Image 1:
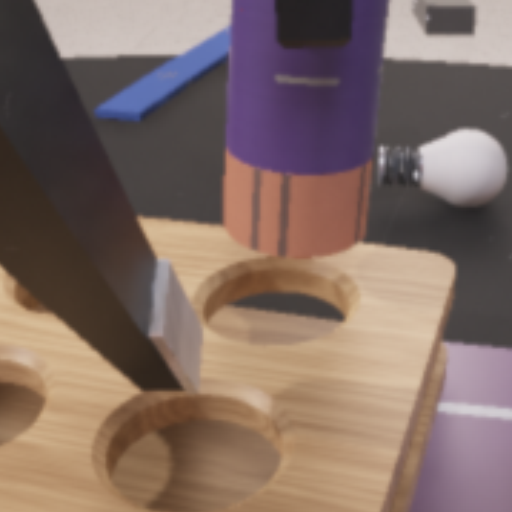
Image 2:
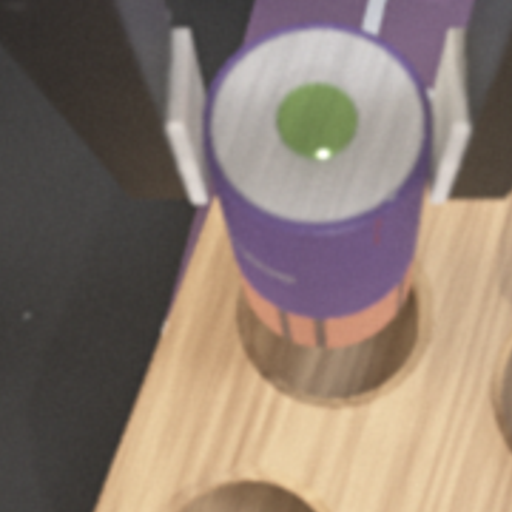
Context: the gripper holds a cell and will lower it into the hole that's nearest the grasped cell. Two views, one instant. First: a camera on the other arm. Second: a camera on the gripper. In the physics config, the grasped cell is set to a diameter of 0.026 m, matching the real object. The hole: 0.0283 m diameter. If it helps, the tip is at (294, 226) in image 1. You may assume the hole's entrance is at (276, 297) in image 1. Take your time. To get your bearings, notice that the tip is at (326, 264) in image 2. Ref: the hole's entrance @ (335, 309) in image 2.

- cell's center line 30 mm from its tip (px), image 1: (305, 69)
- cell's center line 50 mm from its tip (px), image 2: (317, 122)
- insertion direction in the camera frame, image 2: [-0.01, 0.28, 0.96]
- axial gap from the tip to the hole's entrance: 14.2 mm
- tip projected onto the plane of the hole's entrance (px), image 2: (325, 285)
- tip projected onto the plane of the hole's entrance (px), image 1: (296, 292)

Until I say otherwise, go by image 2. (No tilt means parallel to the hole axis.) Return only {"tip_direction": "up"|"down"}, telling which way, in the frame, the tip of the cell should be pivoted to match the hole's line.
{"tip_direction": "up"}

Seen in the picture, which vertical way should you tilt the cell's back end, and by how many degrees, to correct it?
Down, 4.1°

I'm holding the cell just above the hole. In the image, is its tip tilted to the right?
Yes

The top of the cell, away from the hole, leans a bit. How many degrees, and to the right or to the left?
1.6° to the left

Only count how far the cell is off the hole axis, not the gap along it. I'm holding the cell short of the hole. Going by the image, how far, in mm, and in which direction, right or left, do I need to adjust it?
1.5 mm, right

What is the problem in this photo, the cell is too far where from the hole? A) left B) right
A

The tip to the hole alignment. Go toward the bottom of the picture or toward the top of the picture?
down

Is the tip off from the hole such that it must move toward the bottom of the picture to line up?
yes
